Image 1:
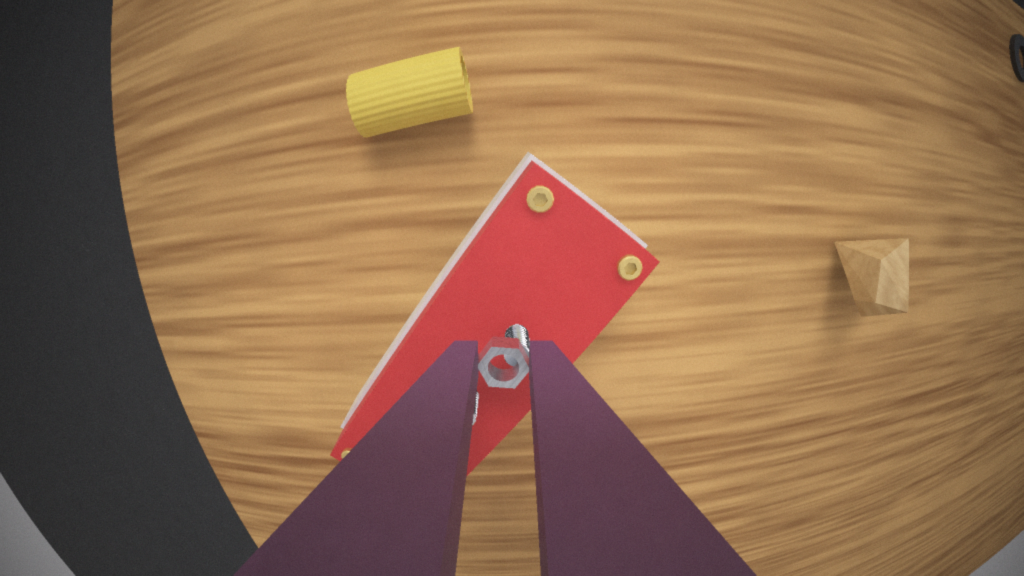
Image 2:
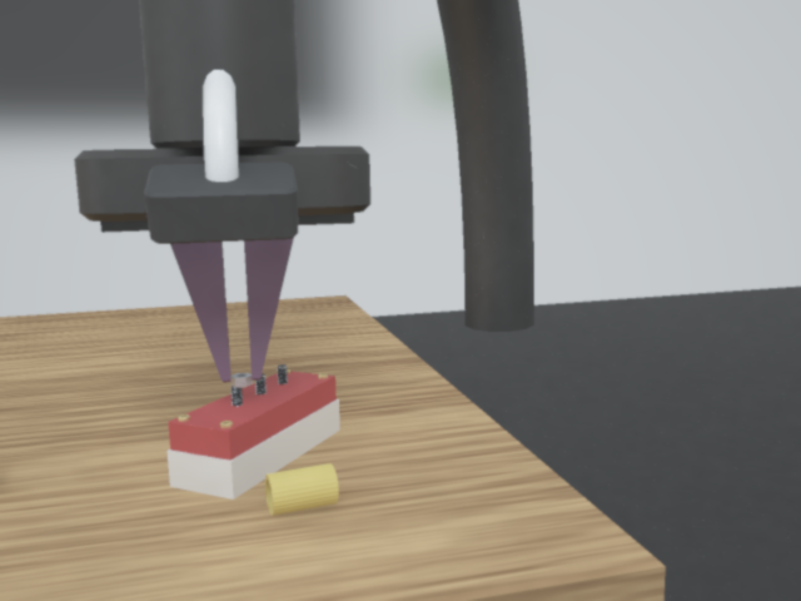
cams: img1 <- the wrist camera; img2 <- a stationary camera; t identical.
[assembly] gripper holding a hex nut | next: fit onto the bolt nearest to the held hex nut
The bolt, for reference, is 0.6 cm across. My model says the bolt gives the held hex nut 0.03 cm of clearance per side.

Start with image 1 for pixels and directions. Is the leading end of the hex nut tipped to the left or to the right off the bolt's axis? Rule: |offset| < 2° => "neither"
neither

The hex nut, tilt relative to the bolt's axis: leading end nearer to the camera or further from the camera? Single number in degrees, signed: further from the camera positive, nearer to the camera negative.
0.0

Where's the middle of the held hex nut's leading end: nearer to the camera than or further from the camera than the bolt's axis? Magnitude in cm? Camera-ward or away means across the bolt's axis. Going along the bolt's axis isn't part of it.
0.00 cm
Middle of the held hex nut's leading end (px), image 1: (503, 356)
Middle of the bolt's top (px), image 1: (517, 356)
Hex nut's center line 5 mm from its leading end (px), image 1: (503, 367)
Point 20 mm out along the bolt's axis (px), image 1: (518, 409)
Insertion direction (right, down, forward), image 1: [0.00, -0.34, 0.94]
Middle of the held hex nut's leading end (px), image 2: (241, 384)
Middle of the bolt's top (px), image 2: (236, 385)
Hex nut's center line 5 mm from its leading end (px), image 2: (241, 375)
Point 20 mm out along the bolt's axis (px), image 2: (234, 348)
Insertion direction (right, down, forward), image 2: [0.02, 0.98, 0.18]
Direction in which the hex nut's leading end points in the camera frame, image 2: [0.02, 0.98, 0.18]
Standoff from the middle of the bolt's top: 0.01 cm
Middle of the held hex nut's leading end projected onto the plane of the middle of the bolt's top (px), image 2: (242, 385)
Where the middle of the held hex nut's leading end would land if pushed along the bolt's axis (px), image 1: (503, 356)
